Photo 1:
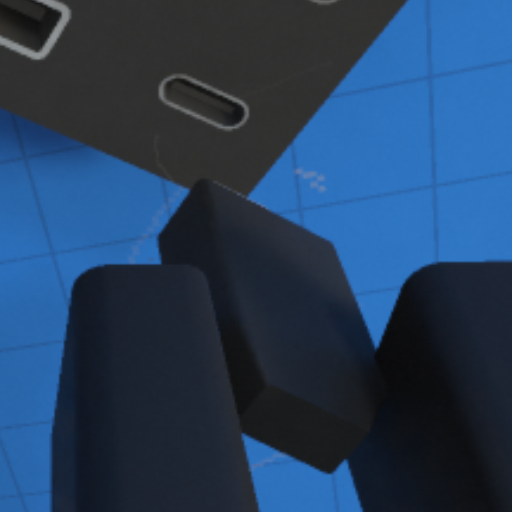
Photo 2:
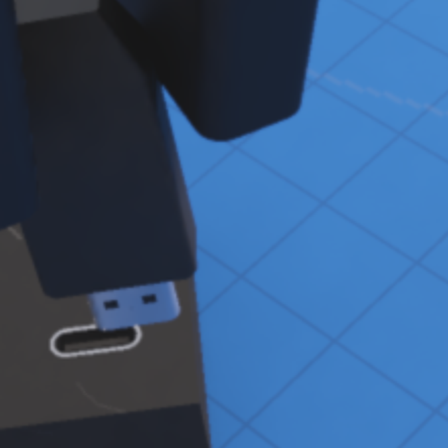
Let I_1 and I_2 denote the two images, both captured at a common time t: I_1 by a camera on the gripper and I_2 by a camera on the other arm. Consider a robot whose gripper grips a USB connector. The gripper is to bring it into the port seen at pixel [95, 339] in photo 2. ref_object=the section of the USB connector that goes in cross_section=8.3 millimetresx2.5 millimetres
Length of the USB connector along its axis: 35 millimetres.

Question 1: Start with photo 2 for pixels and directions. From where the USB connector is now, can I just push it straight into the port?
Not yet. Swing the USB connector's rear end 11° to the near side, pivoting on its leading end. Twist it 2° counterclockwise, as seen from its rear end. Move the USB connector 4.5 mm left and 4.8 mm to the far side. Then guide it straight in.
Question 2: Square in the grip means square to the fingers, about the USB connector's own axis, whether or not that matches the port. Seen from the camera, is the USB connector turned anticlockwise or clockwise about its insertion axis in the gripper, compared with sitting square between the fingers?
Clockwise
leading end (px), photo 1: [233, 204]
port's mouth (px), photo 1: [203, 102]
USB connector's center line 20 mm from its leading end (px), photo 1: [267, 318]
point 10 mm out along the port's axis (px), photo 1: [211, 165]
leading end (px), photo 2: [137, 318]
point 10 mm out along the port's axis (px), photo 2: [78, 278]
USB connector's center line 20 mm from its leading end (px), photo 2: [89, 153]
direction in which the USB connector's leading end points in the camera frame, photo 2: [0.17, 0.73, 0.66]
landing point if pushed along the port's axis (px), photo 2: [149, 364]
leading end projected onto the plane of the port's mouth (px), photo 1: [226, 154]
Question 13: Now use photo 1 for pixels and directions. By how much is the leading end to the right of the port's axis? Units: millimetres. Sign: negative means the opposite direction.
1.5
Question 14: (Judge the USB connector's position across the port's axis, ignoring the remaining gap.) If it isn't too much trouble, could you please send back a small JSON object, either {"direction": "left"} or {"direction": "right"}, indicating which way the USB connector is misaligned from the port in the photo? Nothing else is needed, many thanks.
{"direction": "right"}
